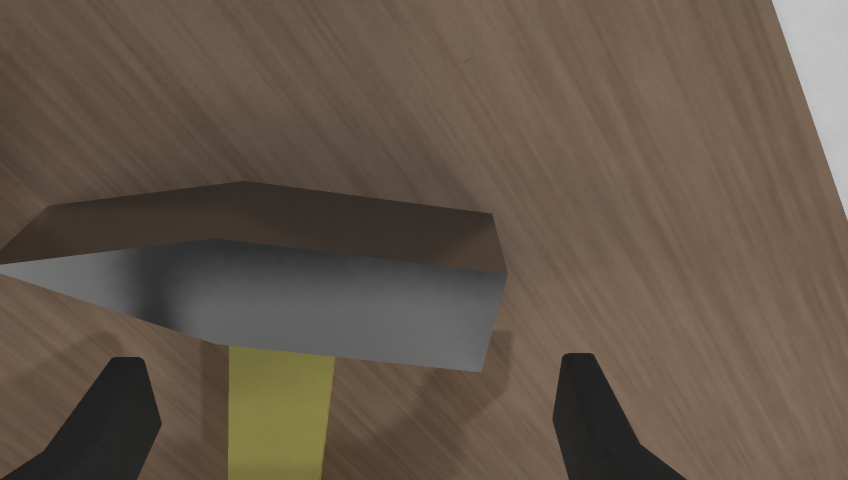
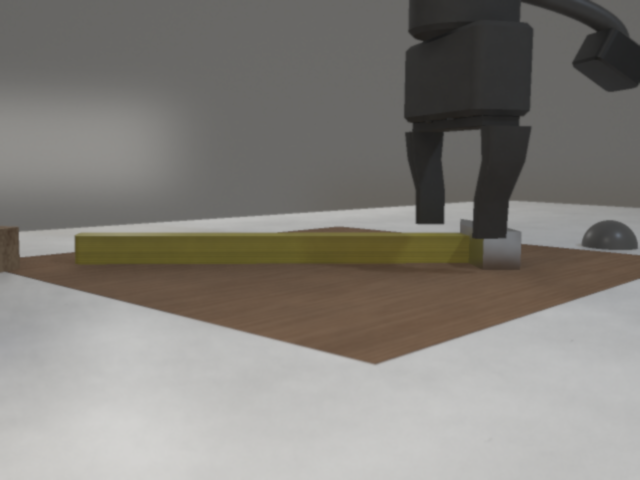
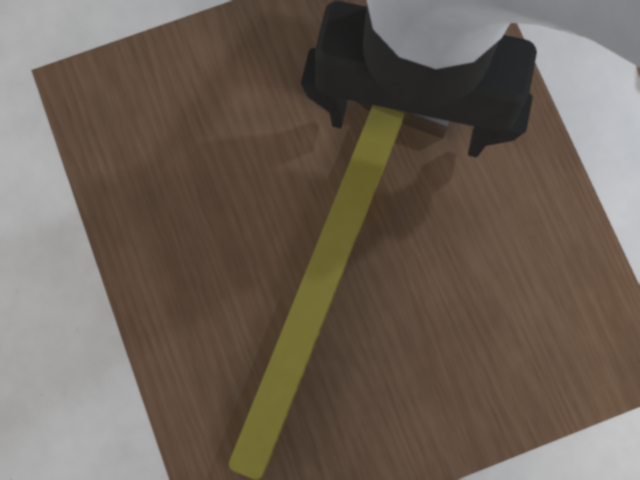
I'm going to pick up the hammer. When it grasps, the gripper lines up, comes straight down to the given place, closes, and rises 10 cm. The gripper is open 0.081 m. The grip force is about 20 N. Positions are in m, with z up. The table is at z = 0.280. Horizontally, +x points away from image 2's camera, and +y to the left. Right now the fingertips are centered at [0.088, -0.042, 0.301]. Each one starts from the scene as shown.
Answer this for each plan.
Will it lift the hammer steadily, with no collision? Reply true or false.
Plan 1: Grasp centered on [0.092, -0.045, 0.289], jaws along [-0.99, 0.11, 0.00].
false
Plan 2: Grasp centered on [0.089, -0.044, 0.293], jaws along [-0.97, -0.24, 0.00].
true
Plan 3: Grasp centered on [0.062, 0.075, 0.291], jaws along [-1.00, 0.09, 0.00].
false
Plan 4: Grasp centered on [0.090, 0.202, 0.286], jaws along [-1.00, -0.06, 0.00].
false
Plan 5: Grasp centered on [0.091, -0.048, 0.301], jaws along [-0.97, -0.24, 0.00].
false
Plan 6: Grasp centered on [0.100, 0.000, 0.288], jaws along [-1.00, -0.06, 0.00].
true
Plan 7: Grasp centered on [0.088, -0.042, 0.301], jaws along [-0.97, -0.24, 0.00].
false
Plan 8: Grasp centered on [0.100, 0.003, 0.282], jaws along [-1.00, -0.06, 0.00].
true
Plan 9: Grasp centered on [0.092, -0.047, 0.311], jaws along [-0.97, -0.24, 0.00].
false
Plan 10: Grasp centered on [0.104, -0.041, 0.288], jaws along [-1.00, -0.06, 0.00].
true
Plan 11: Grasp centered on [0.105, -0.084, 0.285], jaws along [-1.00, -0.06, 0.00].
false
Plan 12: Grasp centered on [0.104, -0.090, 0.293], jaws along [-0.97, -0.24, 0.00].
false
